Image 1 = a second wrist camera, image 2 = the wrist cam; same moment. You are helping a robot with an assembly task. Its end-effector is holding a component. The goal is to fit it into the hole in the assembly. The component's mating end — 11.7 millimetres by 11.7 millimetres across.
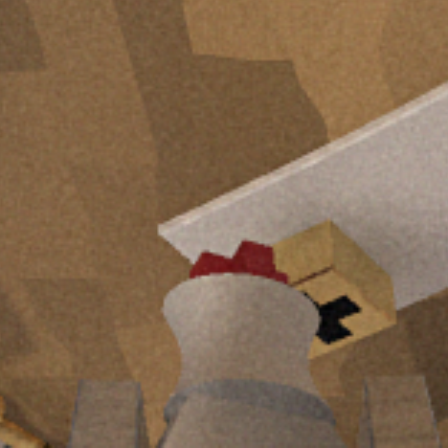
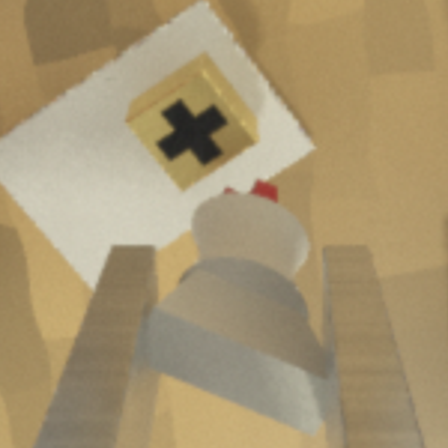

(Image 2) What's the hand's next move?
Tilt the component's rear end 3.5° to the right and 3.5° toward the viewer, pivoting on its tip. Twist it 29.4° clockwise, as seen from its rear end. Move the component 10.8 mm to the left and 12.1 mm toward the viewer. Then push it straight in.
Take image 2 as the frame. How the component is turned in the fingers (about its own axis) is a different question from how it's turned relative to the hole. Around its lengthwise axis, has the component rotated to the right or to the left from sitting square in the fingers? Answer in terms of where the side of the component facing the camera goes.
Right
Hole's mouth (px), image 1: (315, 319)
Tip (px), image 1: (238, 271)
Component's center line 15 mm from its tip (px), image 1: (245, 362)
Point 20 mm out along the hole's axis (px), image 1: (322, 442)
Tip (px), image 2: (252, 208)
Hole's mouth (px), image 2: (192, 132)
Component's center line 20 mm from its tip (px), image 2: (244, 288)
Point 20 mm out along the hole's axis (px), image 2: (183, 195)
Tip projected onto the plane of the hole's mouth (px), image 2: (252, 202)
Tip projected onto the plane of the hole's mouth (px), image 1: (238, 259)
